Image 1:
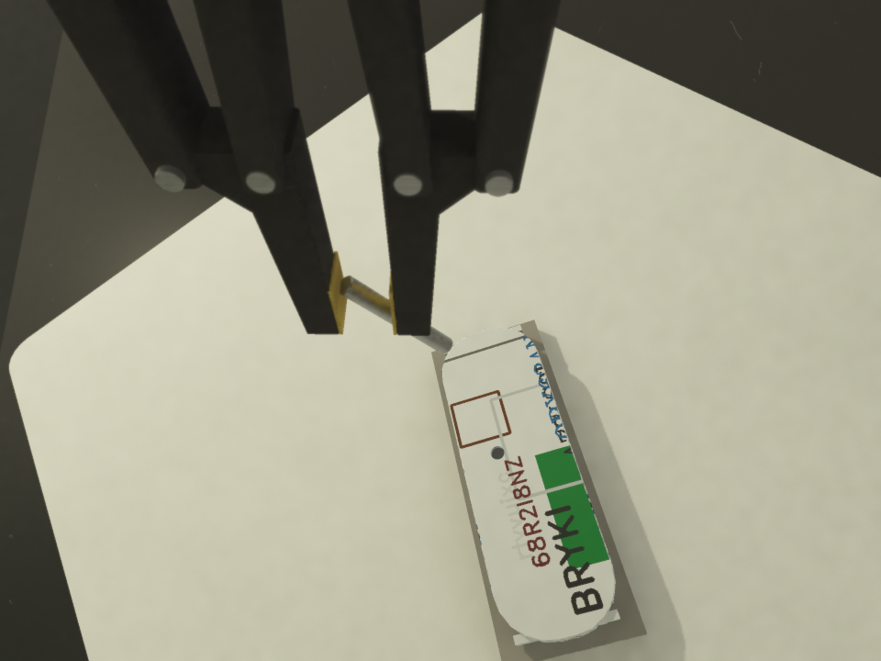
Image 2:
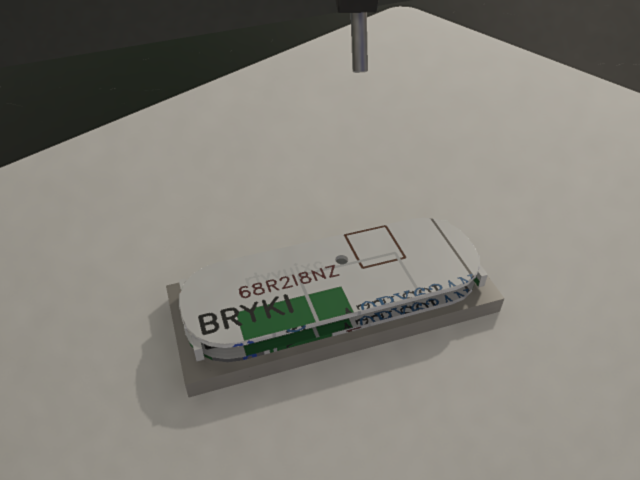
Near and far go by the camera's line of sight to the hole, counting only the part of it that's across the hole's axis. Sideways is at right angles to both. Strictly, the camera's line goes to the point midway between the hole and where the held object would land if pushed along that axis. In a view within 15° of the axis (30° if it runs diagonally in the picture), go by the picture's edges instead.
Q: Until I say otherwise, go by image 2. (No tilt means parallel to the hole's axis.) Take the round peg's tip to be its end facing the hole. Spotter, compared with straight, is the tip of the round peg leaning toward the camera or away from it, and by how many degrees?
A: Toward the camera, 24°
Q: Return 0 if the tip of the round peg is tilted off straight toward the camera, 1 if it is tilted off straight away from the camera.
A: 0
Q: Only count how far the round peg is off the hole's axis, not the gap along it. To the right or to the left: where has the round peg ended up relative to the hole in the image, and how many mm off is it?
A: To the right, 3 mm
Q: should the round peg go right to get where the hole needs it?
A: no
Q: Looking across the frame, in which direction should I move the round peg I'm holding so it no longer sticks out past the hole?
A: To the left.
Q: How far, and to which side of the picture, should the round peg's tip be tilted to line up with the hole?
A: 5° to the left
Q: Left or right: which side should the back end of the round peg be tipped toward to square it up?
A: Right
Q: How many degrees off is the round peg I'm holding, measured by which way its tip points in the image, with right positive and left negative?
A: 5°
